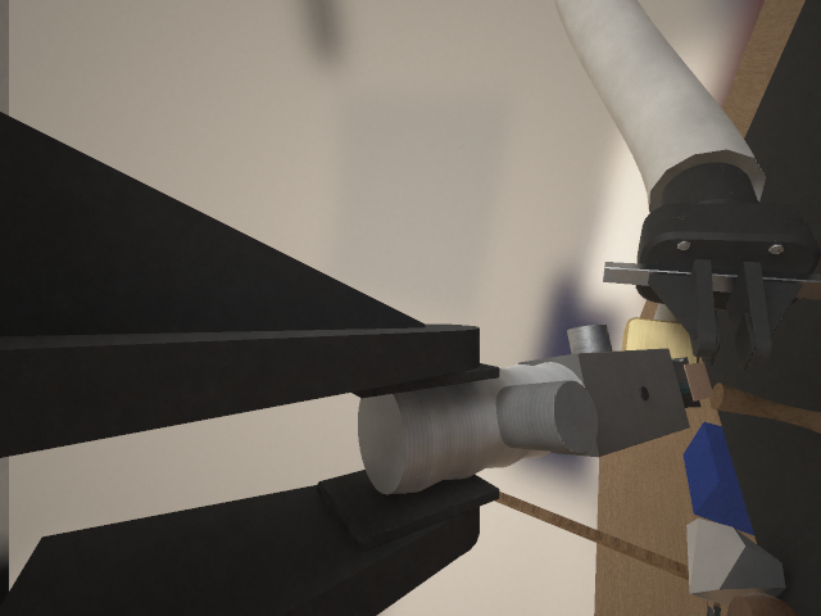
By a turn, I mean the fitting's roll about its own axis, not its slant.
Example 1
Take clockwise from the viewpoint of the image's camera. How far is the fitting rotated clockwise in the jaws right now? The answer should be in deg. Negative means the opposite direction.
-15
